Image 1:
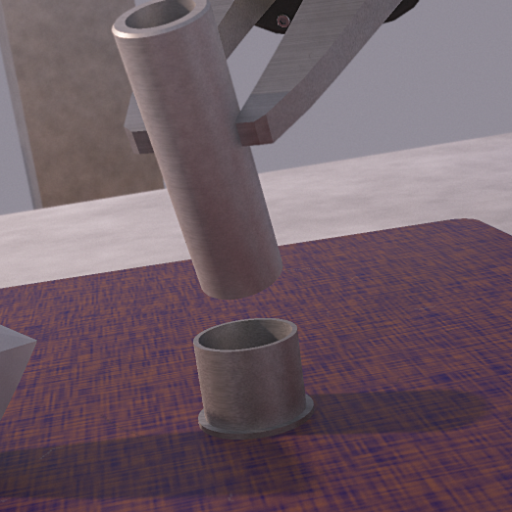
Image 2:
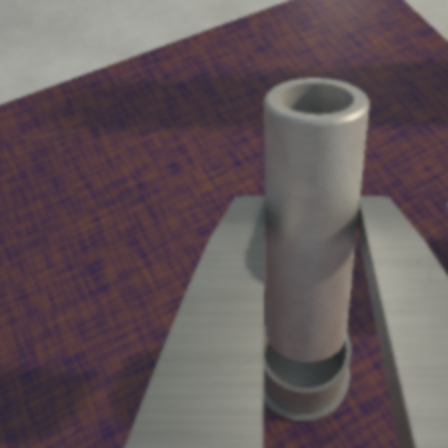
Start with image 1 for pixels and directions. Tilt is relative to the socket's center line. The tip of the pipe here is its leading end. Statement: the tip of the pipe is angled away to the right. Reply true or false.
true
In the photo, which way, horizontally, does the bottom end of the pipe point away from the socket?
Right
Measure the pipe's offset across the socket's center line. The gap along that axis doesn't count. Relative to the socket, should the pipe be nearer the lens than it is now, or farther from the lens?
Nearer
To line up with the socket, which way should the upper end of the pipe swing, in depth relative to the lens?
Away from the lens
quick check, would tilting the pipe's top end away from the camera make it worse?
no
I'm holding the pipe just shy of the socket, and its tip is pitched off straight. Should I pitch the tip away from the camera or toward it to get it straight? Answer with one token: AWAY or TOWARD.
TOWARD
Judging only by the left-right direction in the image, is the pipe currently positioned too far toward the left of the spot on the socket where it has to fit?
No
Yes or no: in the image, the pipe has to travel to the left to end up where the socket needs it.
Yes
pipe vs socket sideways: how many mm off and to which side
1.2 mm, right
